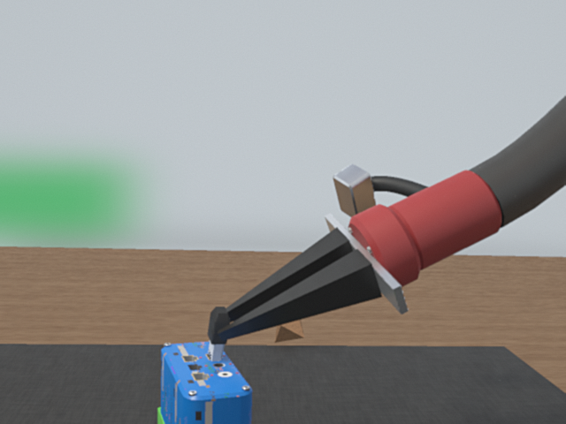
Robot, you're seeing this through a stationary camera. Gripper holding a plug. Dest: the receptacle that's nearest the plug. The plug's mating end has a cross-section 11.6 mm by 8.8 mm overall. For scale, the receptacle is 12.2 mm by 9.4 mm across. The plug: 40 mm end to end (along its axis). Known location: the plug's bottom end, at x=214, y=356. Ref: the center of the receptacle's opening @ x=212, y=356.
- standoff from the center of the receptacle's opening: 1.8 mm
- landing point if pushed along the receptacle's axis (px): x=214, y=359
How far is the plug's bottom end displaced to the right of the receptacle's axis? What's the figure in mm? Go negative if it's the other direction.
0.9
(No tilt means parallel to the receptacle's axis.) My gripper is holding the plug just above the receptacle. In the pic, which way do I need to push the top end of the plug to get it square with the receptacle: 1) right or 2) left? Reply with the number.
2
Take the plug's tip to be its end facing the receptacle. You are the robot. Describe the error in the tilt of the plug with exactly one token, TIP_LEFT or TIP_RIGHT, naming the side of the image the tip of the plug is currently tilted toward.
TIP_LEFT
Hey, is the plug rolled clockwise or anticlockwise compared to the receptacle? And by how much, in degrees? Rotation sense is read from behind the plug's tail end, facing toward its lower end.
Hard to tell from this view: probably between 26° clockwise and 4° anticlockwise. A closer look or another angle would help.
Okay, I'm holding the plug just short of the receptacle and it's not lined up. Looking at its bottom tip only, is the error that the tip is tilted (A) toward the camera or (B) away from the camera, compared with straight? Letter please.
B
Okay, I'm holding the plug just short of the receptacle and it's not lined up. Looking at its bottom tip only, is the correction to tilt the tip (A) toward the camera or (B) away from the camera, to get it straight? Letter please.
A
